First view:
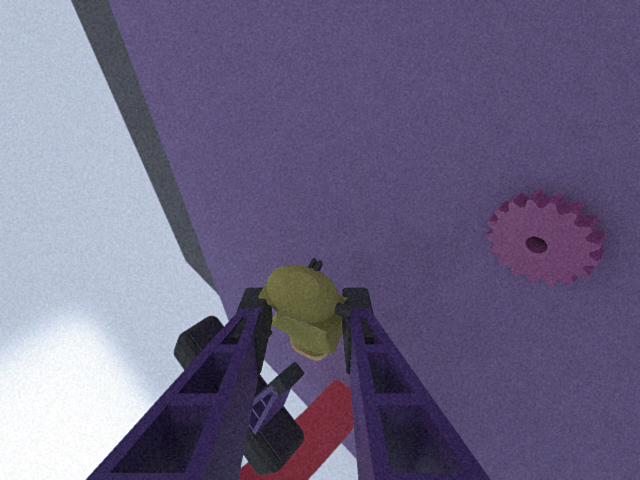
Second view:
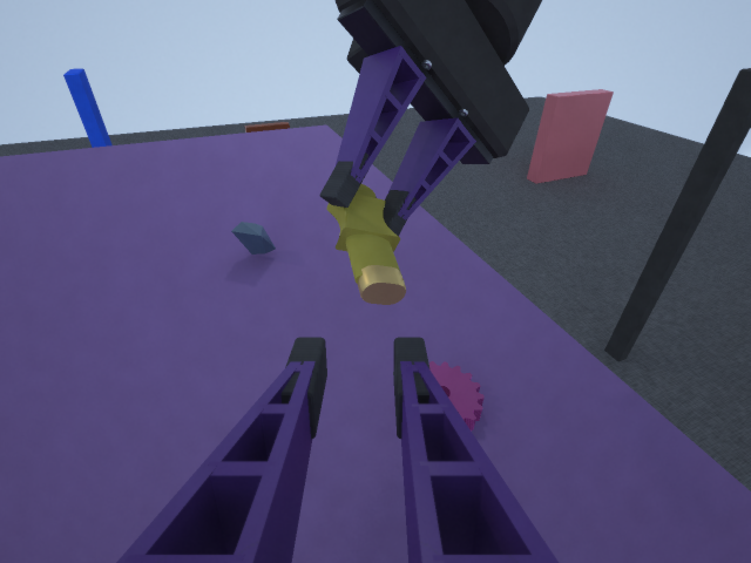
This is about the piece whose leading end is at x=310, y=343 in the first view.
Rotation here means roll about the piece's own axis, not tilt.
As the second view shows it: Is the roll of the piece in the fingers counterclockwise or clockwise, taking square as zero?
counterclockwise
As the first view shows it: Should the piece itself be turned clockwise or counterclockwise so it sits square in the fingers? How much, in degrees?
counterclockwise, 25.7 degrees
